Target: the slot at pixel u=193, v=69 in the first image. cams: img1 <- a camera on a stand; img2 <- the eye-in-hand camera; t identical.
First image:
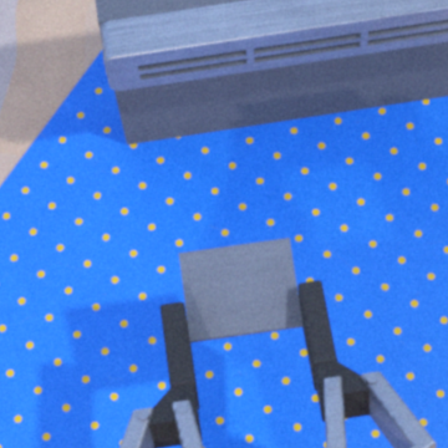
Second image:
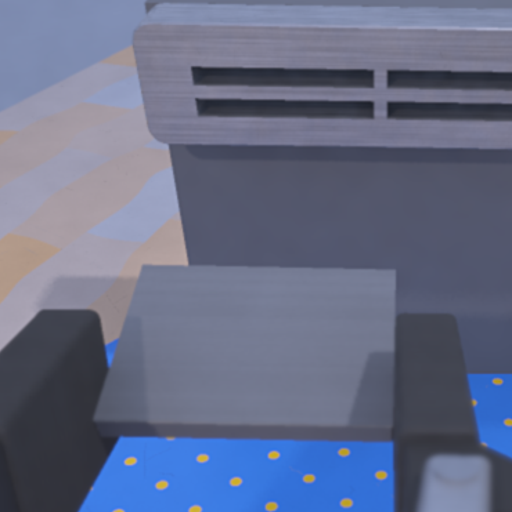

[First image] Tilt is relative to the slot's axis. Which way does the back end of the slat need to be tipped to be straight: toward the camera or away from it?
The back end needs to be tipped toward the camera.
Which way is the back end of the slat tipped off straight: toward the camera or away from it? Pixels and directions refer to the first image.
The back end is tipped away from the camera.
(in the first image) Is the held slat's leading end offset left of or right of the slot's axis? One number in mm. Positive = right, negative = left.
+5.1
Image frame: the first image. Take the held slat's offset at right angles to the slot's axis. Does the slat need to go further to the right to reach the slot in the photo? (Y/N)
N
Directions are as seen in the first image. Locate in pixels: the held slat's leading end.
[234, 246]
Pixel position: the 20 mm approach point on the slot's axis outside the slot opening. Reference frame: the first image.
[200, 111]
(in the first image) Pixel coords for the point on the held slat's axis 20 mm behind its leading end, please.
[241, 295]
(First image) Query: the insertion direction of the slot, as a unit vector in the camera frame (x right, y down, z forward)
[-0.15, -0.90, 0.42]
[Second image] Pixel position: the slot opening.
[285, 108]
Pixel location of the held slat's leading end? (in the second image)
[270, 275]
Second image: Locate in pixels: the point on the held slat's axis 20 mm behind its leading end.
[257, 356]
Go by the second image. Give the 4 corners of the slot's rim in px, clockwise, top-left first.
[195, 98], [374, 101], [374, 119], [197, 116]
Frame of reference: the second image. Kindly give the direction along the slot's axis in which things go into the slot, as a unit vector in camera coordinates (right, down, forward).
[-0.01, -0.65, 0.76]
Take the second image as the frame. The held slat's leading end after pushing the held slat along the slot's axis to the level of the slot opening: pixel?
[305, 109]
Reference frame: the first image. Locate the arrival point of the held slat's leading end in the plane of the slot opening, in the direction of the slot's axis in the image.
[205, 67]
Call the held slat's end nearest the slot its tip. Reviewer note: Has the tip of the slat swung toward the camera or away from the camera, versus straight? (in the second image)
The tip has swung 10° toward the camera.
